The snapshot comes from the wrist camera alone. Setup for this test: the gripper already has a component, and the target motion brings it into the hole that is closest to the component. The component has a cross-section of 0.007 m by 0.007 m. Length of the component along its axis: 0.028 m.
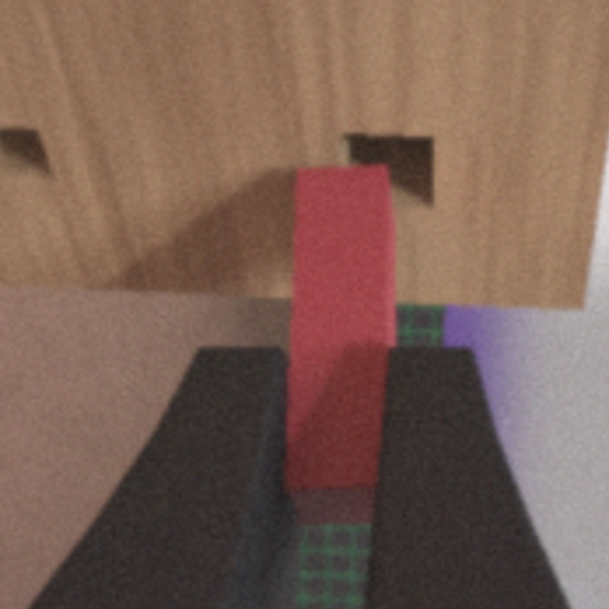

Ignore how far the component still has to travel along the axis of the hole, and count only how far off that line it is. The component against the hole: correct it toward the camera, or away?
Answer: toward the camera
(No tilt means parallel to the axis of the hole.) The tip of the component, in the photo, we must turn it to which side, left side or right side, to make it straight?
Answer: right
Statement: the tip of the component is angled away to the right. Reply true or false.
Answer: false
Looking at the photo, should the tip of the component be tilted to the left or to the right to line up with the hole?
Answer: To the right.
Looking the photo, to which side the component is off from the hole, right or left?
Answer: Left
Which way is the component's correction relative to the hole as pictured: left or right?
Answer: Right
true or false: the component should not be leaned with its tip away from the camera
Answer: false
